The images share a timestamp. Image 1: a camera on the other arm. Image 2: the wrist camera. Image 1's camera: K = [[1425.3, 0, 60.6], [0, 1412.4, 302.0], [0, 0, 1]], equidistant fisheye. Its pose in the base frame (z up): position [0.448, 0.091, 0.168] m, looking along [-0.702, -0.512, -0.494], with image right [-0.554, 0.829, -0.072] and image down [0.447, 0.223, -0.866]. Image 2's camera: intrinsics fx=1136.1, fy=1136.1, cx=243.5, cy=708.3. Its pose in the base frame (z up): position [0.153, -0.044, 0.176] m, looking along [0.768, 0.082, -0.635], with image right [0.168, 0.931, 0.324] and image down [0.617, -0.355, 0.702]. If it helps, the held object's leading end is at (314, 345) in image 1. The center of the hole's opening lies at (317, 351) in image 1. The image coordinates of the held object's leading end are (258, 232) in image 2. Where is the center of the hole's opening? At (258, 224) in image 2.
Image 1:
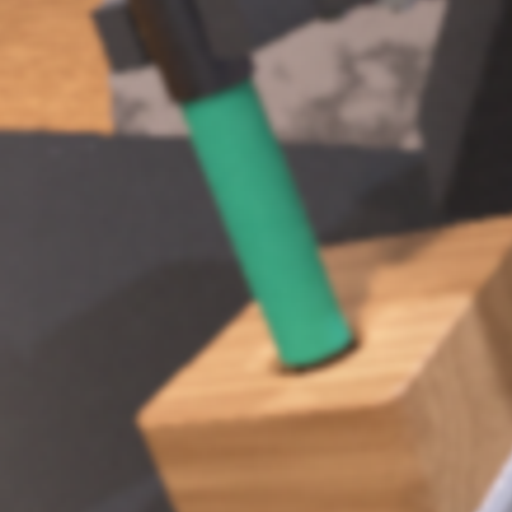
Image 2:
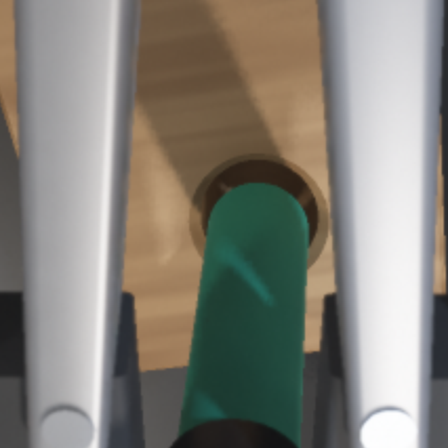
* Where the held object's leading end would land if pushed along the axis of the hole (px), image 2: (258, 226)
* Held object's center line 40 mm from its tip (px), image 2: (242, 404)
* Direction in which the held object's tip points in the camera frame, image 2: [0.06, -0.78, 0.62]
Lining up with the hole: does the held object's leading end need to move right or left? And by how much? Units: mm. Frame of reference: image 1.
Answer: Right, 0.3 mm
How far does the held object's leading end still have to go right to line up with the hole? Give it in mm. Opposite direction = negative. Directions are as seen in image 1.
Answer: 0.3
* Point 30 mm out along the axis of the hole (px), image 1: (264, 210)
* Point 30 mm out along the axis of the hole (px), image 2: (247, 345)
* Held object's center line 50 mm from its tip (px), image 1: (221, 105)
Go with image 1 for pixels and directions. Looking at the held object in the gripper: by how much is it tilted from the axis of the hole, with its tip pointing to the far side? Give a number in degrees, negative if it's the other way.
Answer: 0.0
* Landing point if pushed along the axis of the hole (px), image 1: (316, 352)
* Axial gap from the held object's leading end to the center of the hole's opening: 1.6 mm
